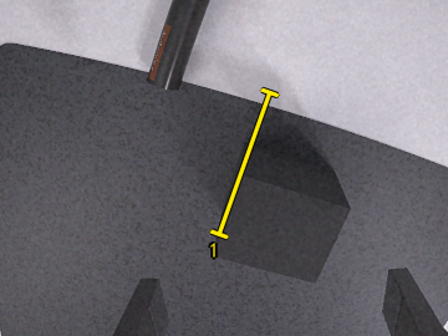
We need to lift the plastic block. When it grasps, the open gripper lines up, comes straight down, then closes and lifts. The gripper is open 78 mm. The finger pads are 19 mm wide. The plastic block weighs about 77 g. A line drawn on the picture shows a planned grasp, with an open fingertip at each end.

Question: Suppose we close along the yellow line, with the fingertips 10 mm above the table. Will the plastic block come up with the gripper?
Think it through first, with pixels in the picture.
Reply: Open fingertips: (219, 234) and (269, 92)
Way in: clear.
The fingers overlap it by 34 mm from their tips.
Width at the pads: 41 mm
Once gripped, the pads press on it head-on.
Weight: about 77 g
Center of mass: (278, 210), 21 mm horizontally from the middle of where it's gripped
The pads can hold that.
Answer: Yes
